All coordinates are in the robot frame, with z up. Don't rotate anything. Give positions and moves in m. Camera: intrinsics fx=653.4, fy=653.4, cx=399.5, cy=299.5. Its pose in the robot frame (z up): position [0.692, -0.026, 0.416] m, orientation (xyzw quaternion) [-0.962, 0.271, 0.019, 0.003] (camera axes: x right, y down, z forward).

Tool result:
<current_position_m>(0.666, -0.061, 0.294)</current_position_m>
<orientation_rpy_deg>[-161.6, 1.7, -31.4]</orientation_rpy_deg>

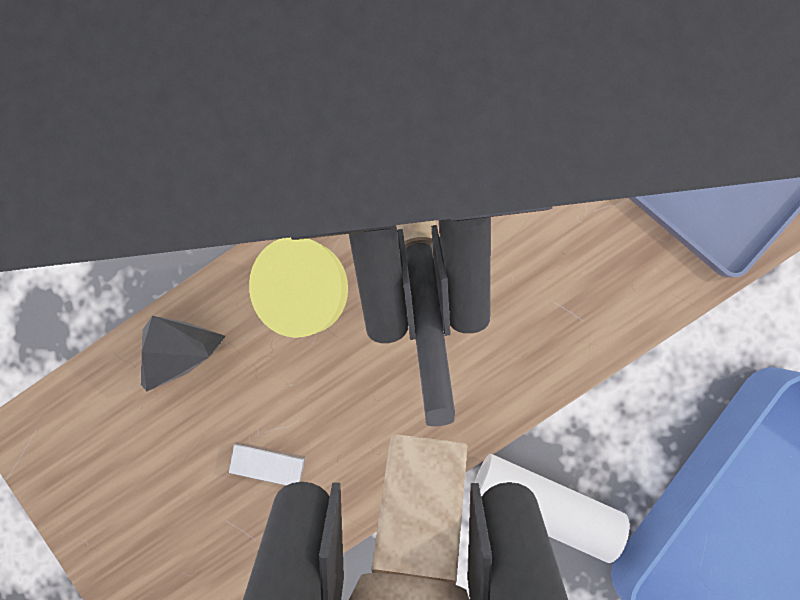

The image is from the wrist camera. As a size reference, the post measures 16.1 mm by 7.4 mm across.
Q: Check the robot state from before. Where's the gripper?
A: (0.666, -0.061, 0.294)

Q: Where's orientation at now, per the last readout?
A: [-161.6, 1.7, -31.4]

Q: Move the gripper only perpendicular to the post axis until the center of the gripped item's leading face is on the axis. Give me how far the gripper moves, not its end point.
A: (-0.002, -0.014, -0.029)
